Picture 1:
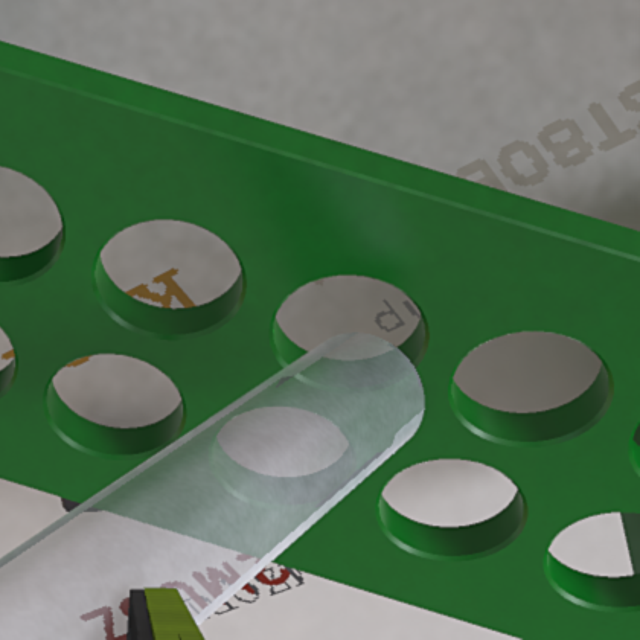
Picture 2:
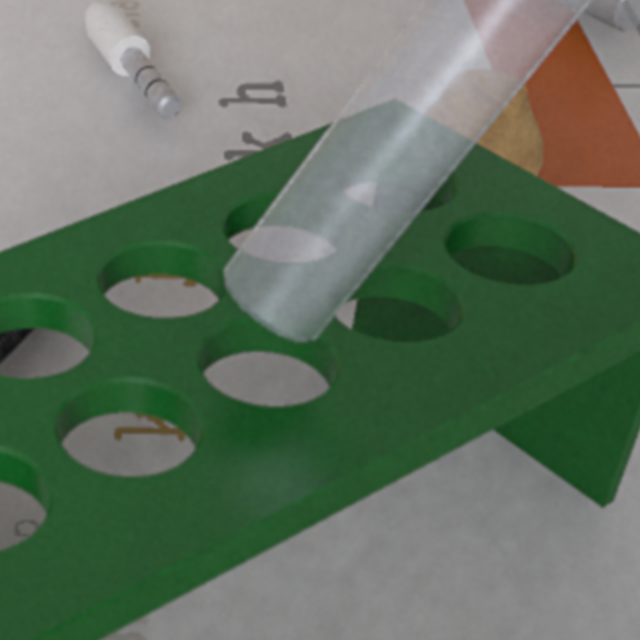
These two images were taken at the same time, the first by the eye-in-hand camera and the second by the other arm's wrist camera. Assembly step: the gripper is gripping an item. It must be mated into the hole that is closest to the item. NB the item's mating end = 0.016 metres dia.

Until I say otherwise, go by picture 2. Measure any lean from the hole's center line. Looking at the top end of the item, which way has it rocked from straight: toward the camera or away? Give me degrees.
Away from the camera, 14°
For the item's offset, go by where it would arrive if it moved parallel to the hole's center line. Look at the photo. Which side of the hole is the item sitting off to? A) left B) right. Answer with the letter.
A
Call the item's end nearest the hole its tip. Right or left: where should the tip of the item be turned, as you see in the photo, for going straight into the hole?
right
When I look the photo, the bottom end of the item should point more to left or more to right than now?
right
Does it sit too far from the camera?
No.
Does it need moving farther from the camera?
Yes.
